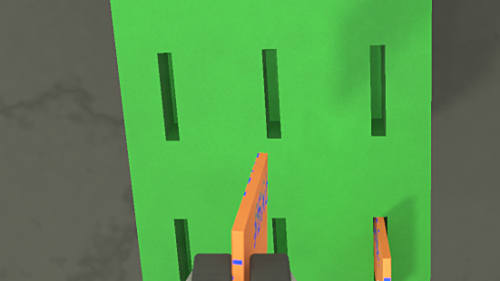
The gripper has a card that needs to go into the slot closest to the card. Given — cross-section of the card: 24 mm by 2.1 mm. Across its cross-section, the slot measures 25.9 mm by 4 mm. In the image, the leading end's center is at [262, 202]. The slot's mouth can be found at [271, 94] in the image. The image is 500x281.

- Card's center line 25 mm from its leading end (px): [244, 268]
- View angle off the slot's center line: 21°
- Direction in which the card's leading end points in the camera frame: [0.17, -0.27, 0.95]
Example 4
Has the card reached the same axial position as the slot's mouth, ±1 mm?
No
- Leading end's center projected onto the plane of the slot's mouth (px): [272, 127]
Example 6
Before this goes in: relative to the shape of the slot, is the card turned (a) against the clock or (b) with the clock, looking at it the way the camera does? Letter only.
b
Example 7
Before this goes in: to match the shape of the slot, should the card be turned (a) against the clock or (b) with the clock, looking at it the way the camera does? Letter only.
a
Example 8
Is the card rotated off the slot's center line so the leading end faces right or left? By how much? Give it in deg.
Right, 4°
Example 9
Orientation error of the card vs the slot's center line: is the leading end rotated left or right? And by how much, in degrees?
Right, 4°
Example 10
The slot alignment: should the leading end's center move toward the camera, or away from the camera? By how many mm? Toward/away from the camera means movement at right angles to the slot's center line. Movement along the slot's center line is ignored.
Toward, 9 mm
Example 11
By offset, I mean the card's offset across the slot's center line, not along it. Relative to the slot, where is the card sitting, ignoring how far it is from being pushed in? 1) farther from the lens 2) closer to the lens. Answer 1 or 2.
1
